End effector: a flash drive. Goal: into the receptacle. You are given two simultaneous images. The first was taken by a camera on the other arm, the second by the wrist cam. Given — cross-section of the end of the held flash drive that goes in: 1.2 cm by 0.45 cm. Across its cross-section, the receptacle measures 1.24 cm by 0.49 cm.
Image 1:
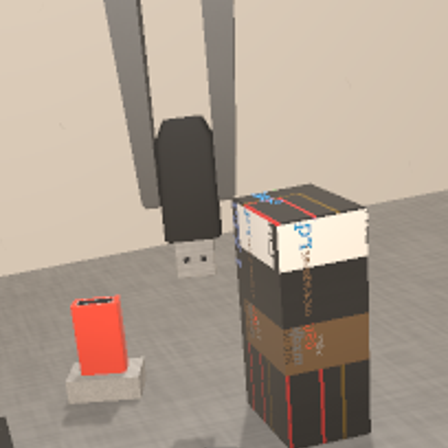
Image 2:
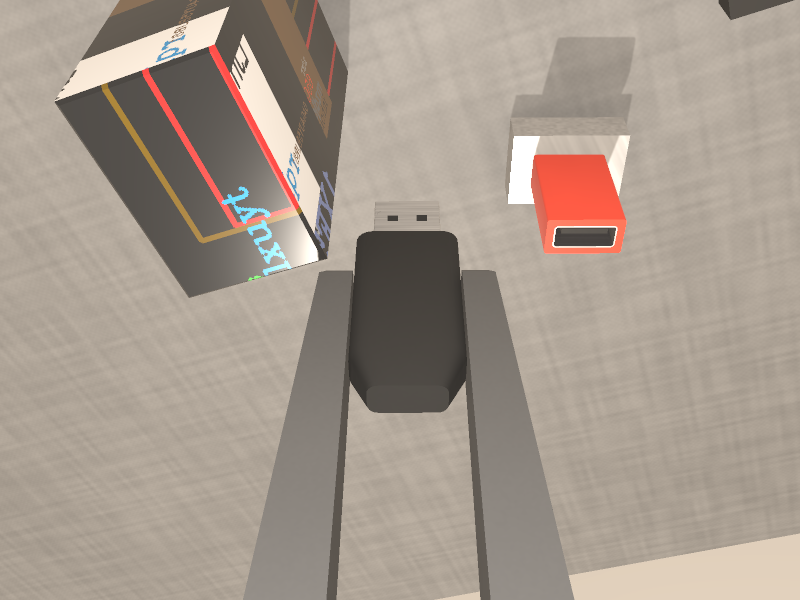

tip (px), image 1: (197, 274)
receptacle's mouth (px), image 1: (95, 301)
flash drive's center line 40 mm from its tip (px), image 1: (184, 145)
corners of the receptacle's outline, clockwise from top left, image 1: (78, 301), (113, 297), (111, 302), (76, 305)
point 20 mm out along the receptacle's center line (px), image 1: (86, 244)
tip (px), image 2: (407, 210)
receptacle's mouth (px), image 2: (584, 236)
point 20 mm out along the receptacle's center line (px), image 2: (601, 299)
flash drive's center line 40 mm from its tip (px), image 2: (407, 360)
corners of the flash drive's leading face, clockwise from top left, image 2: (374, 200), (439, 200), (438, 219), (375, 220)
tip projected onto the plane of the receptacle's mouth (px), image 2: (406, 181)
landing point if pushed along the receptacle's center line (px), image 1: (200, 304)
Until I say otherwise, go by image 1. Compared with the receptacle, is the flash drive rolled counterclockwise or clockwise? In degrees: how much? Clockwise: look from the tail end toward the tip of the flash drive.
0 degrees
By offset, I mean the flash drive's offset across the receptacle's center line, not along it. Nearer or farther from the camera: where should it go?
farther
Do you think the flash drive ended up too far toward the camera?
Yes
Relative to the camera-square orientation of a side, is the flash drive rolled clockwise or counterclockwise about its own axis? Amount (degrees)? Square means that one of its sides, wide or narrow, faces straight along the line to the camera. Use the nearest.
Can't tell exactly from this view: somewhere between 12 degrees clockwise and 16 degrees counterclockwise. I'd look again from closer, or from another side.
